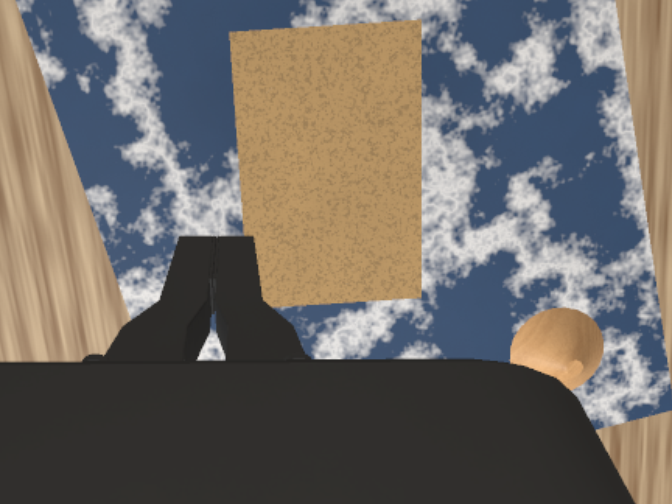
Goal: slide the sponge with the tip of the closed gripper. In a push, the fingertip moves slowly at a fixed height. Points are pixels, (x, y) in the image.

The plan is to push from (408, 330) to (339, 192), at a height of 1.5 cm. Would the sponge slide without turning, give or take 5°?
Yes.
